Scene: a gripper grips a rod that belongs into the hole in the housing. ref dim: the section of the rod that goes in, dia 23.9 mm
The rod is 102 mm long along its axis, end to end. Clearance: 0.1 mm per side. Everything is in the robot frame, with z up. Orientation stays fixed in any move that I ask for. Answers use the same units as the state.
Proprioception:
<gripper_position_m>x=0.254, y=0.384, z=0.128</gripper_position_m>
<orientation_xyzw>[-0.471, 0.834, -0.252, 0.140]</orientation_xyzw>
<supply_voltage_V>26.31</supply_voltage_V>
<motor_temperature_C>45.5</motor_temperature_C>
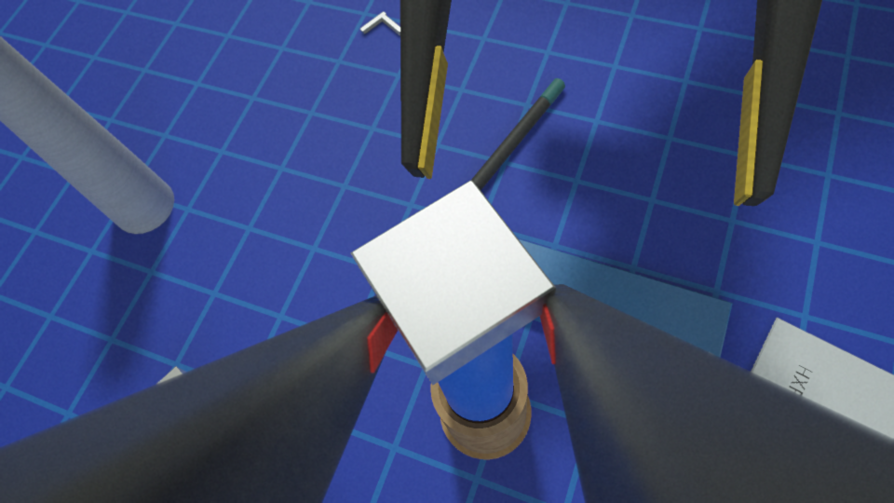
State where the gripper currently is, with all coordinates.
x=0.254, y=0.384, z=0.128

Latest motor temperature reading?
45.5 C

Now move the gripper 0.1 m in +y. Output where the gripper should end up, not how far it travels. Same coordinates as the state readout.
x=0.254, y=0.484, z=0.128
